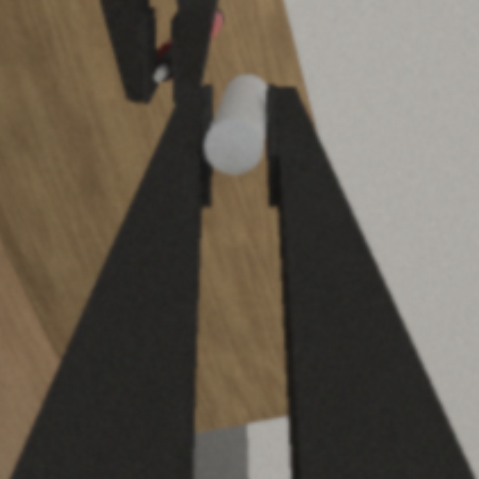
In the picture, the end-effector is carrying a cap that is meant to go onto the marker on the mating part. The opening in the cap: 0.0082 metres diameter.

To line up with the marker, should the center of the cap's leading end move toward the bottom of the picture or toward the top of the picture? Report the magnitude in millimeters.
Up, 3.1 mm
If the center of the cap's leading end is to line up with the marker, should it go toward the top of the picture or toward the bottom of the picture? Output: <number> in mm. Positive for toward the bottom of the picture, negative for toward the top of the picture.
-3.1
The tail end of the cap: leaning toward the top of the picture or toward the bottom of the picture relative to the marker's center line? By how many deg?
0.0°
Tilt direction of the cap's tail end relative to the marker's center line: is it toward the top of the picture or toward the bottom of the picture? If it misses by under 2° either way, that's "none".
none
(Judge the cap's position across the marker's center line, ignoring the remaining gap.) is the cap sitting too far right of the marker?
yes
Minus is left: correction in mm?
-23.8 mm
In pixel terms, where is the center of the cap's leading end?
(247,96)
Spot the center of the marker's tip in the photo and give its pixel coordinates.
(157,77)
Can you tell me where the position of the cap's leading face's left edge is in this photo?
(224,95)
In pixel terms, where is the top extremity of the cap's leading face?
(247,74)
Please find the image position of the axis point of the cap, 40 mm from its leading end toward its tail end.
(236,137)
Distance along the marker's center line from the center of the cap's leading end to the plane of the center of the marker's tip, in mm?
Can't tell exactly from nearly end-on: probably 0 to 14 mm. A side view would settle it.
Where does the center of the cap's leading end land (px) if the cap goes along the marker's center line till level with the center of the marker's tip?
(248,90)
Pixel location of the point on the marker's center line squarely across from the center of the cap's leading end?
(153,82)
